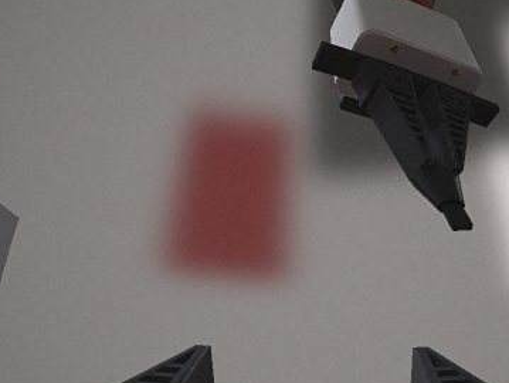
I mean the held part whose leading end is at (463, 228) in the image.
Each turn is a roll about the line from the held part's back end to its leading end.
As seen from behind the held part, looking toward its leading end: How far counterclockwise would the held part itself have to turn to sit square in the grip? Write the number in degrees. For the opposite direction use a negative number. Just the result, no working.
18
